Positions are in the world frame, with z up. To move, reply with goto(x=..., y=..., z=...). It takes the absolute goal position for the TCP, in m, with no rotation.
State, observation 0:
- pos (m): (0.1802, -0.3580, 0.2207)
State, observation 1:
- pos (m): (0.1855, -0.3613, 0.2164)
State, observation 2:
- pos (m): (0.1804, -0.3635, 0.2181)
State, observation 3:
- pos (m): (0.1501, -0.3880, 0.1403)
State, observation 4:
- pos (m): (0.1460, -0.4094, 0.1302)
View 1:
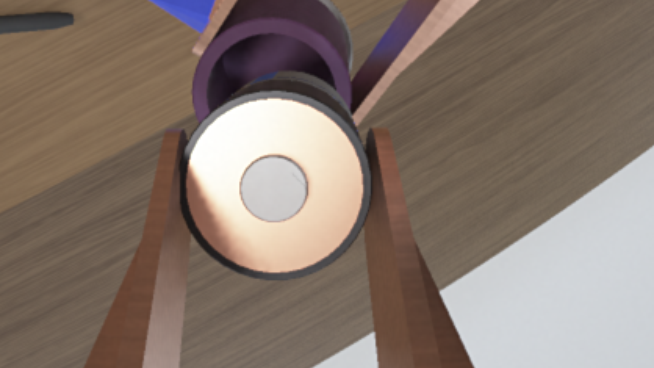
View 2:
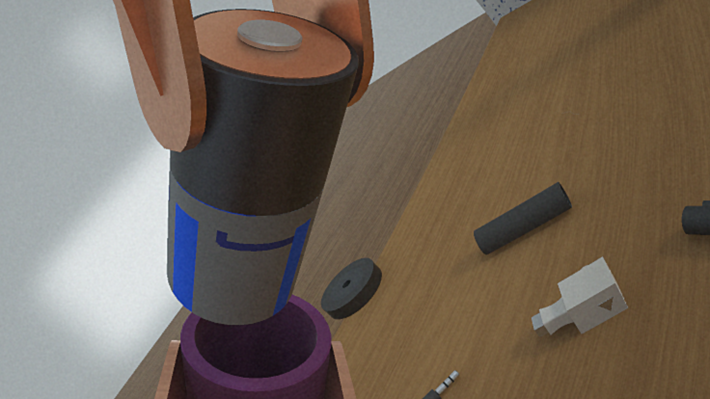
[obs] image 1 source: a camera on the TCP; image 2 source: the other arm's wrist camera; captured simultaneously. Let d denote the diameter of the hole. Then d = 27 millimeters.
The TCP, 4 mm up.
goto(x=0.1460, y=-0.4094, z=0.1342)
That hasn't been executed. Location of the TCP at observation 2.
(0.1804, -0.3635, 0.2181)
